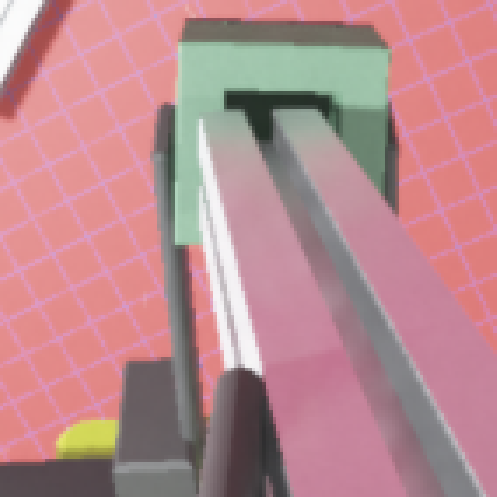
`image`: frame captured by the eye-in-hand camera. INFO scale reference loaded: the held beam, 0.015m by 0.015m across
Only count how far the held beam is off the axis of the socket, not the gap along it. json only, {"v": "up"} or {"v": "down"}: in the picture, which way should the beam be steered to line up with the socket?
{"v": "up"}

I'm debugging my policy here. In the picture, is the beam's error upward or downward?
Downward

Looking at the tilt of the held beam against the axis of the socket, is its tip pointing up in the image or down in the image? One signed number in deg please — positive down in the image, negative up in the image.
1.4

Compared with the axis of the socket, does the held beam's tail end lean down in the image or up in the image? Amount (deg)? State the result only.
up, 1.4 degrees
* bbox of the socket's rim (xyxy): [221, 89, 342, 205]
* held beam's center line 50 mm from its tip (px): (304, 283)
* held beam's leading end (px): (258, 167)
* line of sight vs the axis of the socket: 13.3 degrees

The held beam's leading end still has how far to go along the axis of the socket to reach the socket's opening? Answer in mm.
Hard to tell when looking along the axis: about 0 to 14 mm. A look from the side would help.
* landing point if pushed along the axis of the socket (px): (257, 158)
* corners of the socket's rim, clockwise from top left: (224, 89), (342, 92), (336, 205), (221, 202)
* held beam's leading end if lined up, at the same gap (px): (282, 156)

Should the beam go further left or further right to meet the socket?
right

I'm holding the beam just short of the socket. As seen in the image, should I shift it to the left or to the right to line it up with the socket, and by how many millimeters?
To the right, 3.2 mm
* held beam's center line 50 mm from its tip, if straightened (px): (268, 297)

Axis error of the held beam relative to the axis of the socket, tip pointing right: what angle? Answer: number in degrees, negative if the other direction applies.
-3.8

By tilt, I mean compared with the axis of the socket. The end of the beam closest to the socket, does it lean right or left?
It leans left.

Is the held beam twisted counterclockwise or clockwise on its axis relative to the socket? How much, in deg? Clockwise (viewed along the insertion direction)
counterclockwise, 2.3 degrees

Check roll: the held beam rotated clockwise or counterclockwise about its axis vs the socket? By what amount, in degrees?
counterclockwise, 2.3 degrees
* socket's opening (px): (281, 147)
